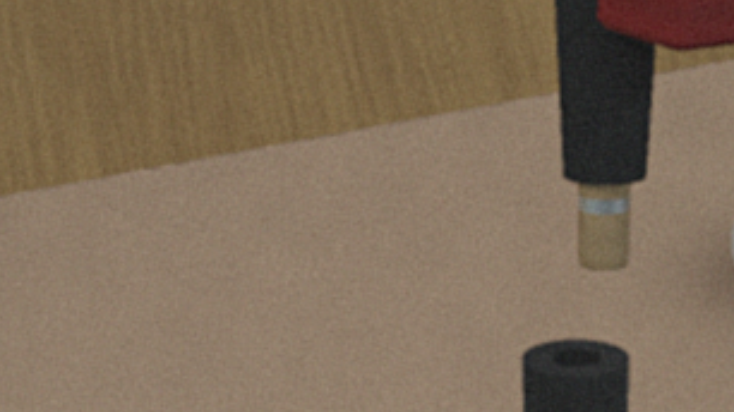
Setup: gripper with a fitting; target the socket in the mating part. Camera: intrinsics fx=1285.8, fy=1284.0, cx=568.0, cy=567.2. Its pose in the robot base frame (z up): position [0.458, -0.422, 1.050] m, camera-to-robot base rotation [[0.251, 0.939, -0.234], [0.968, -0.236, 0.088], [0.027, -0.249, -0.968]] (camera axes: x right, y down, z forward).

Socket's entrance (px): (575, 357)

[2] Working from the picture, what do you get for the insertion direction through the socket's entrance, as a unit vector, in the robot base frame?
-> [0.70, -0.16, -0.70]

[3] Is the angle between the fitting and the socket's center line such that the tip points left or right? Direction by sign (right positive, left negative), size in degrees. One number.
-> 0

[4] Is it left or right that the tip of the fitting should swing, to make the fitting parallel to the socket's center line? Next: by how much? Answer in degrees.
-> 0°
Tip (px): (603, 264)
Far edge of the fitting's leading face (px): (603, 256)

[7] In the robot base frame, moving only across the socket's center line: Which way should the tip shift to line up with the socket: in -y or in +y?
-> -y
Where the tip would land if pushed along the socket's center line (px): (602, 364)
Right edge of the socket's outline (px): (601, 357)
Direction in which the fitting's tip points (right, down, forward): [0.00, 0.87, 0.50]

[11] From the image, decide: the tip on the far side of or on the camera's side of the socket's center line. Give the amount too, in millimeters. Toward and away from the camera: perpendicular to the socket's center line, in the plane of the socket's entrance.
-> Camera's side, 1.6 mm

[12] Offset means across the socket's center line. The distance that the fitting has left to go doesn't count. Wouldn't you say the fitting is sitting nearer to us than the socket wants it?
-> Yes

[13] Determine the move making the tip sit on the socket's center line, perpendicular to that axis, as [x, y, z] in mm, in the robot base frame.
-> [-1.6, -1.7, -1.2]
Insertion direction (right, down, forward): [0.00, 0.87, 0.50]
